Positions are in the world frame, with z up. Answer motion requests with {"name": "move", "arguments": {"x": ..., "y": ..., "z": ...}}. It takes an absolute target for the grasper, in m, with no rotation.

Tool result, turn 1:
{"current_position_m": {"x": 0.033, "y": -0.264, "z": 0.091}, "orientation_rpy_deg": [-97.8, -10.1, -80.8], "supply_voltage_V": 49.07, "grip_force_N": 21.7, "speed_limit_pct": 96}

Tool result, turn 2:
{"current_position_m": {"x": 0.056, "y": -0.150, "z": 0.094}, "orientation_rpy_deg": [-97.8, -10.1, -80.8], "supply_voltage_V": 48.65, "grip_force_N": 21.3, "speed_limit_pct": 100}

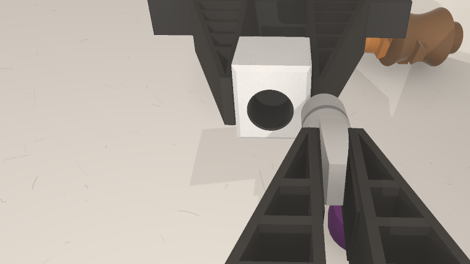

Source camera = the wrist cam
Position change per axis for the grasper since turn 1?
{"x": 0.023, "y": 0.114, "z": 0.003}
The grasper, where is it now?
{"x": 0.056, "y": -0.150, "z": 0.094}
